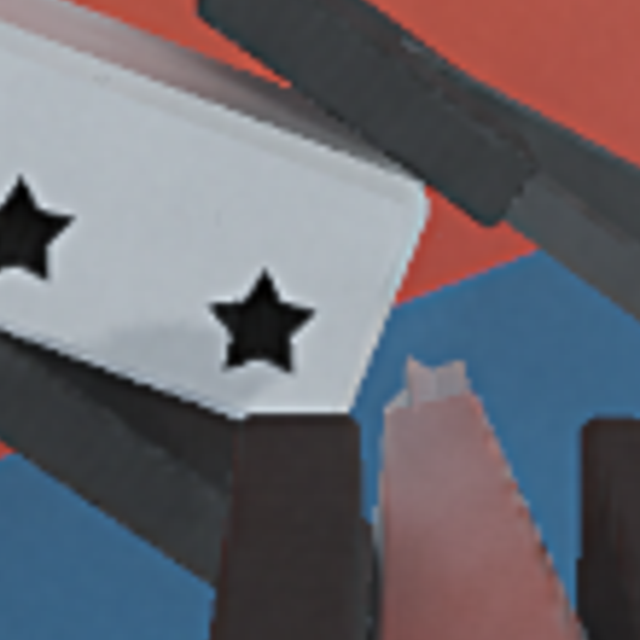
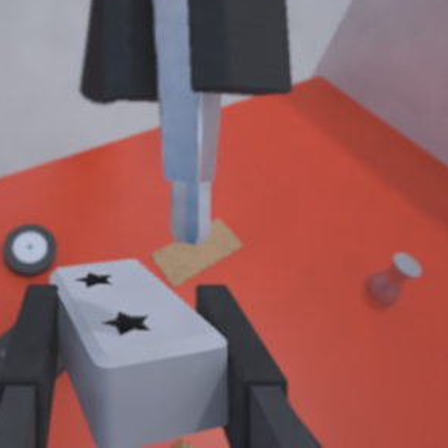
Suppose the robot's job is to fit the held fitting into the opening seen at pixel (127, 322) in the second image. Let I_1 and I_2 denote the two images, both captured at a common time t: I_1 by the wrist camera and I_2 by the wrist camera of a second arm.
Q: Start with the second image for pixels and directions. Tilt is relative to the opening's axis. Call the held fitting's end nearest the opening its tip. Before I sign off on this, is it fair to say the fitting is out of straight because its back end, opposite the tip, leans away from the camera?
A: Yes
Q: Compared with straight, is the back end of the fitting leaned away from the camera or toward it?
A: Away from the camera
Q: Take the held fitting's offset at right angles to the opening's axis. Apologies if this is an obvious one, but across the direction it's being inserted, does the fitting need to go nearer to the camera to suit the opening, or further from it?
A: further
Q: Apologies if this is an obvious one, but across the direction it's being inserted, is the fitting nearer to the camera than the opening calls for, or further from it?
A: nearer
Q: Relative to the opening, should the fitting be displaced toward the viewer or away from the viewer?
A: Away from the viewer
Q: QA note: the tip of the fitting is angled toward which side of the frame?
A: Left
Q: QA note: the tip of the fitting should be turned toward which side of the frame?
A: Right
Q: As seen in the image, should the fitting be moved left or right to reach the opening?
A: Left
